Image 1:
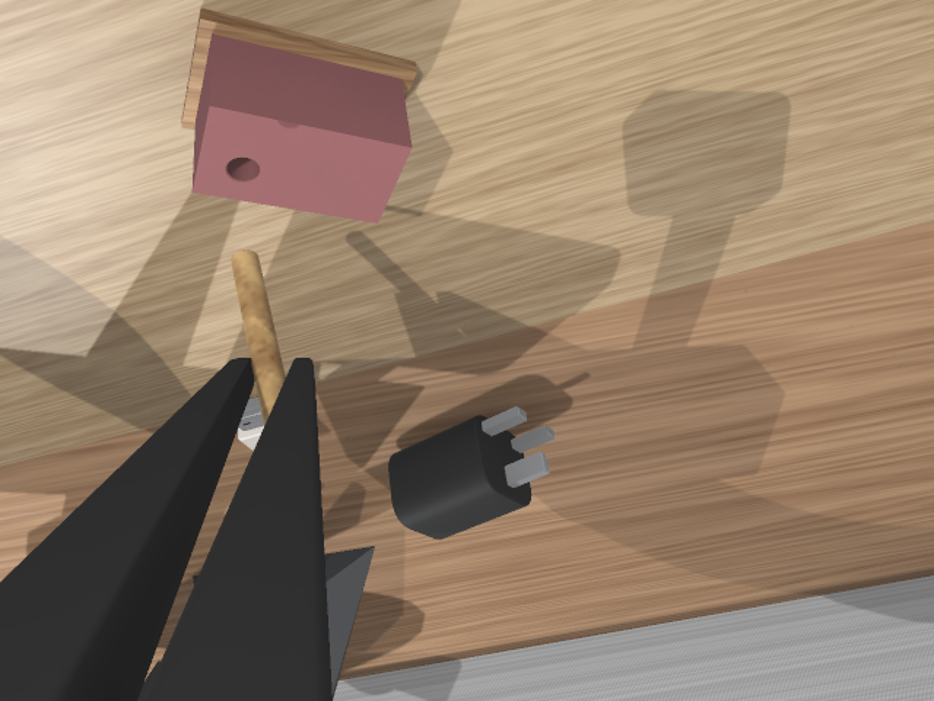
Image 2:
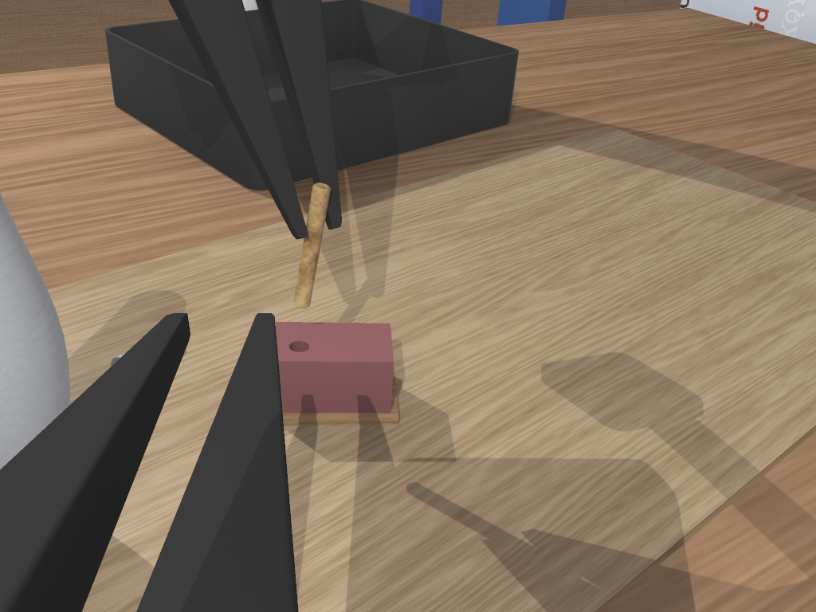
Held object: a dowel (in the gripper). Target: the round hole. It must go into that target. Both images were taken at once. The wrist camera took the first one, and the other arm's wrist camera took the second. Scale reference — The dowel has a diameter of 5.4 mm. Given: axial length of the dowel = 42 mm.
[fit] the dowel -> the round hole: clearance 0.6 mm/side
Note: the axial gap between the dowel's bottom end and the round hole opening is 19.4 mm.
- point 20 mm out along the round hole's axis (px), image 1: [243, 243]
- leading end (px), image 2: [301, 304]
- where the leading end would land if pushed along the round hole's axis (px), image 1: [244, 186]
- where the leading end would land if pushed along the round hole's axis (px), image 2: [301, 353]
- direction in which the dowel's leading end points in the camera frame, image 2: [-0.21, 0.85, 0.48]
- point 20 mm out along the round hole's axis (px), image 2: [299, 296]
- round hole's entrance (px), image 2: [299, 345]
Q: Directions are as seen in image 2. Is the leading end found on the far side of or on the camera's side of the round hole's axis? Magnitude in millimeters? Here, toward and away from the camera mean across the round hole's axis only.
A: camera's side, 5 mm
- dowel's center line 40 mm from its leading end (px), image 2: [321, 191]
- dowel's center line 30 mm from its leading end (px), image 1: [271, 383]
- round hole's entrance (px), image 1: [243, 170]
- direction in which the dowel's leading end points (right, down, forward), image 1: [-0.29, -0.81, 0.50]
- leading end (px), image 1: [244, 257]
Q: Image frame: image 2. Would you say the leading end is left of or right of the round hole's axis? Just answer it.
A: right
